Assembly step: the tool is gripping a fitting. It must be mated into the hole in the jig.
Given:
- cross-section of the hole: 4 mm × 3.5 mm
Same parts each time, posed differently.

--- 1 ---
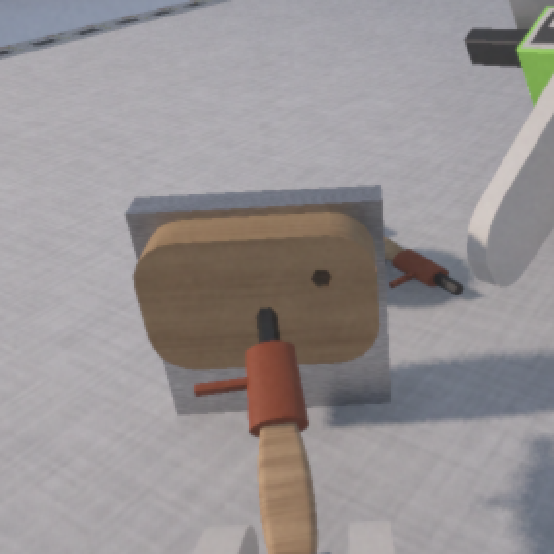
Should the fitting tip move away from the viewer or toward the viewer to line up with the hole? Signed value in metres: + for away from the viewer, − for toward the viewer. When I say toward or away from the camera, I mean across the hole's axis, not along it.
-0.0033
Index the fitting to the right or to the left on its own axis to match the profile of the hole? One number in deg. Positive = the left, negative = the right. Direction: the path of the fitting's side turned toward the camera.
2
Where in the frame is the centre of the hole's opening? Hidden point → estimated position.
(321, 278)

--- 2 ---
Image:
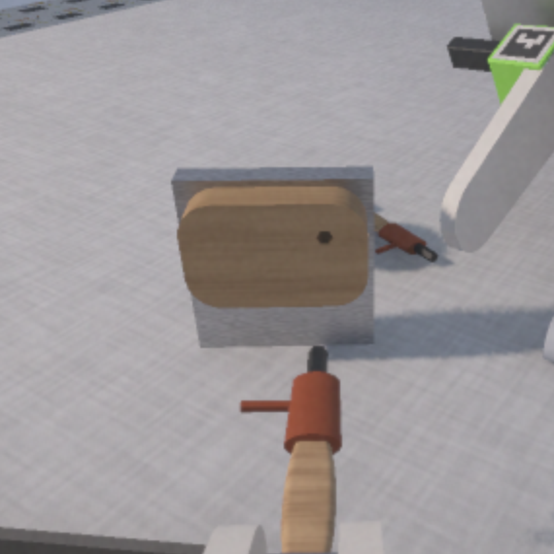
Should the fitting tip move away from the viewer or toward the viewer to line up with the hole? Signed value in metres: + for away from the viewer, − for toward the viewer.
-0.0001
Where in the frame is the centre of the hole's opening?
(324, 237)

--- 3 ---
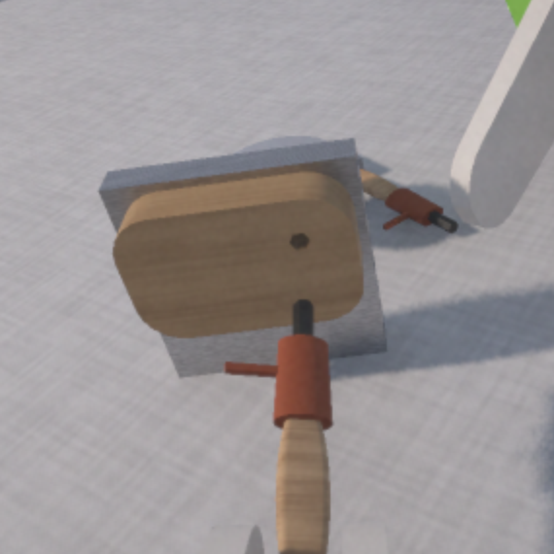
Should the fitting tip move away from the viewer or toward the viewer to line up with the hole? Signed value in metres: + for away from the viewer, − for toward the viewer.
-0.0051
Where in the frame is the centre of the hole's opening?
(300, 241)

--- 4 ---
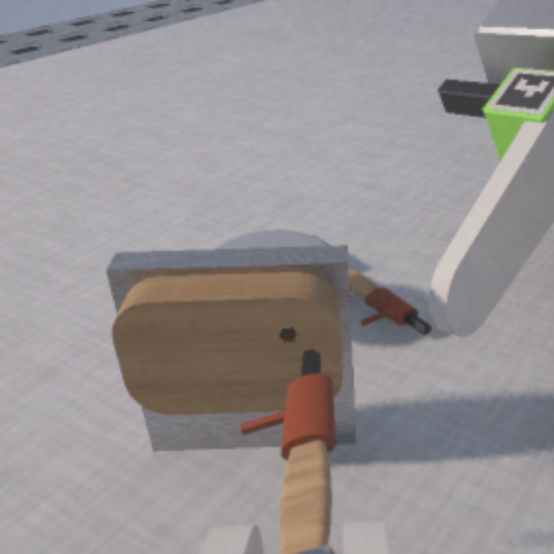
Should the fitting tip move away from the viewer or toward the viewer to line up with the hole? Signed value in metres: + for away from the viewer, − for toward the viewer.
0.0023
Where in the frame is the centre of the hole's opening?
(288, 335)

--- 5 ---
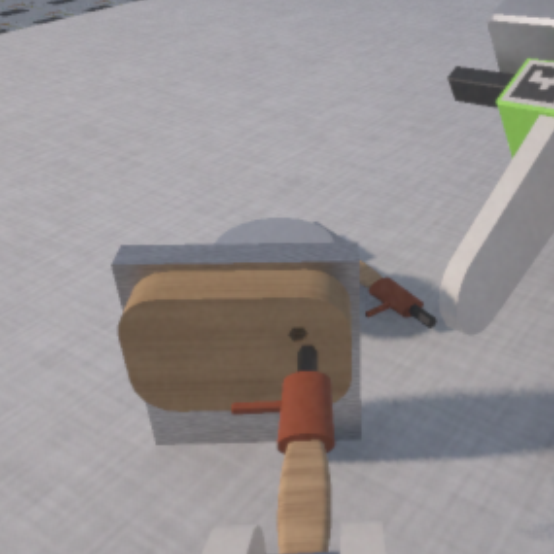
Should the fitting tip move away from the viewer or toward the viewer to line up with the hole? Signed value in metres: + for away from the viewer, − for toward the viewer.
0.0017
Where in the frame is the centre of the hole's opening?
(298, 334)

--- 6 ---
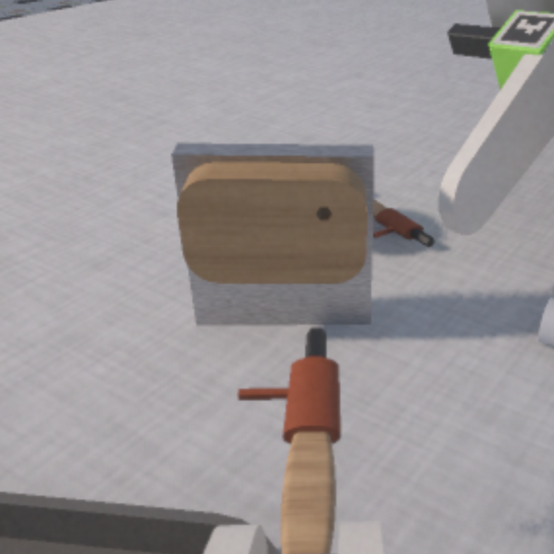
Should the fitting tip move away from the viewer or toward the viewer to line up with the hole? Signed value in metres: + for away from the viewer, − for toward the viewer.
-0.0001
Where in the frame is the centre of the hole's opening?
(324, 214)

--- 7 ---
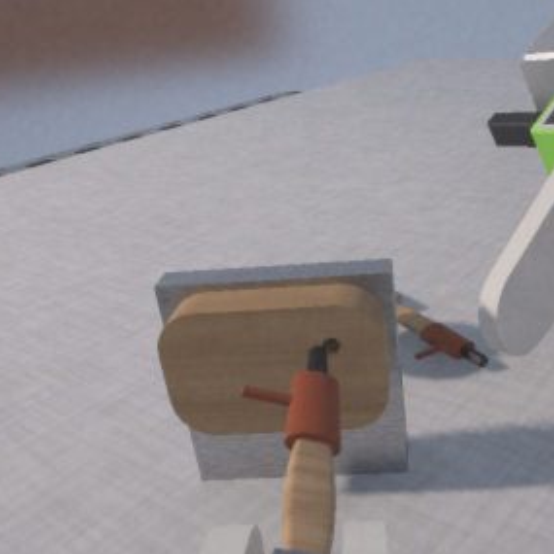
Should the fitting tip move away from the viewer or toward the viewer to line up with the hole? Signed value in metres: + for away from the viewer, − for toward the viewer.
0.0015
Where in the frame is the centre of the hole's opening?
(331, 346)

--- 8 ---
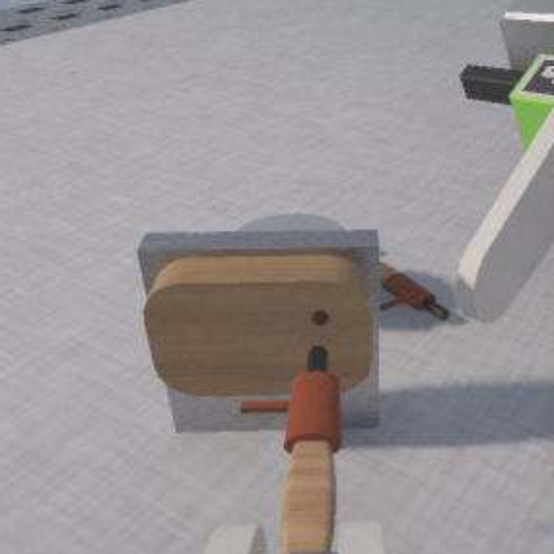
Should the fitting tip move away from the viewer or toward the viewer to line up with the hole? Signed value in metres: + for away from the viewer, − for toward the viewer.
0.0000
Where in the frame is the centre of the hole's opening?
(320, 318)
